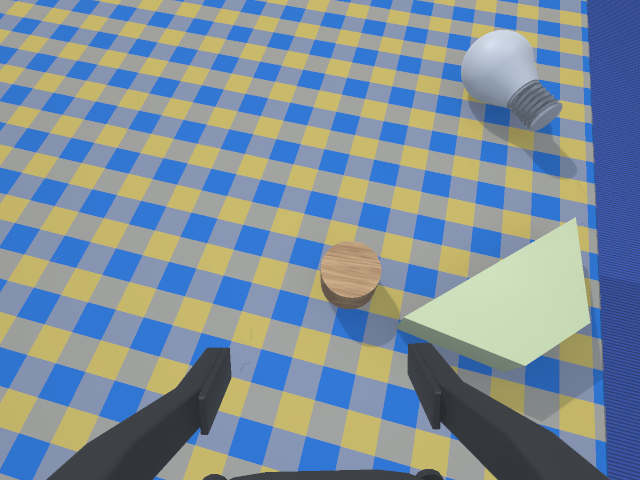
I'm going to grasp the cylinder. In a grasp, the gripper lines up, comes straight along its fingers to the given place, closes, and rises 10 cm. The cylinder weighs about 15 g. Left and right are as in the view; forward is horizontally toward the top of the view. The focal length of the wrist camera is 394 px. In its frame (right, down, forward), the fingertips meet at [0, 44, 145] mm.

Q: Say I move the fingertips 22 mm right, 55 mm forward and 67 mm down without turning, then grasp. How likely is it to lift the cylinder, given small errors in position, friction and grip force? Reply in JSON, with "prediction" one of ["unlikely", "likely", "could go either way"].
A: {"prediction": "unlikely"}
